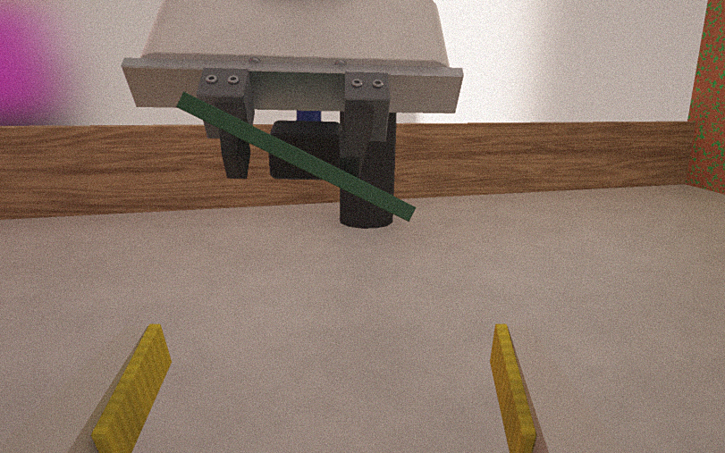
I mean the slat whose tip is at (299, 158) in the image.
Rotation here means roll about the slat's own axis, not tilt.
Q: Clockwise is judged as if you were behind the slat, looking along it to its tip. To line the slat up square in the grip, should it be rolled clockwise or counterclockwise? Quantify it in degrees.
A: 26° clockwise

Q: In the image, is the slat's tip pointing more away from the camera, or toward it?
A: Toward
